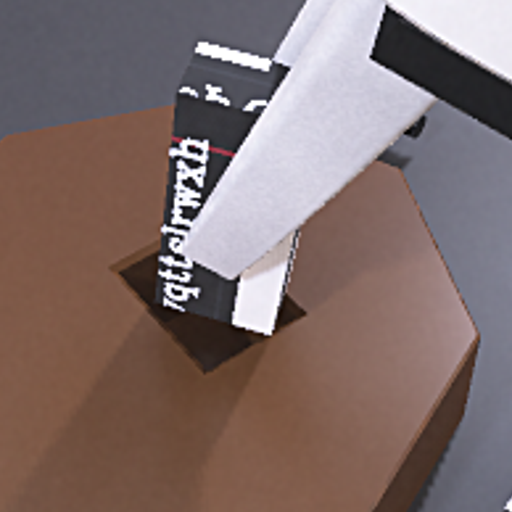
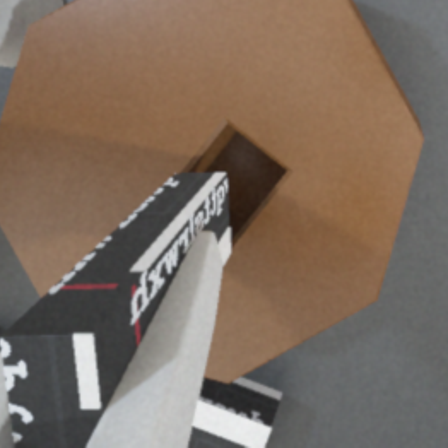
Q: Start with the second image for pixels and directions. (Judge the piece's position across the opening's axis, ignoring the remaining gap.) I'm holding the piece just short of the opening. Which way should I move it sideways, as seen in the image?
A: Right.
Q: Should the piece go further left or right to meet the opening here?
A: right
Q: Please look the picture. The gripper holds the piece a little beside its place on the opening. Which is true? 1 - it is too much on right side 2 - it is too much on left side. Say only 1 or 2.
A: 2
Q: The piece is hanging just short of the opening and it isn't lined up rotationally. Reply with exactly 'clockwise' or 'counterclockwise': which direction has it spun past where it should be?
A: counterclockwise
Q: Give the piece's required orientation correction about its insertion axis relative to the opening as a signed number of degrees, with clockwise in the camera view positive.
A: 39°
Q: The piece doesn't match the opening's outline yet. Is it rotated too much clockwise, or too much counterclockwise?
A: It's rotated too much counterclockwise.
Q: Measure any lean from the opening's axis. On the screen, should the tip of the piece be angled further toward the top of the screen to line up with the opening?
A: No
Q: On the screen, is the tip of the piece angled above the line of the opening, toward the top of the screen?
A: Yes
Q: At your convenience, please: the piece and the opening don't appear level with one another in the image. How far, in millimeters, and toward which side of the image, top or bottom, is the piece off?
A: Toward the bottom, 4.0 mm
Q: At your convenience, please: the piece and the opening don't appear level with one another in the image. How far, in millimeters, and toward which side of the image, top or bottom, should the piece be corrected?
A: Toward the top, 4.0 mm
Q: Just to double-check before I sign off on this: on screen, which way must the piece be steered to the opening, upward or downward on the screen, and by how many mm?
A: Upward, 4.0 mm
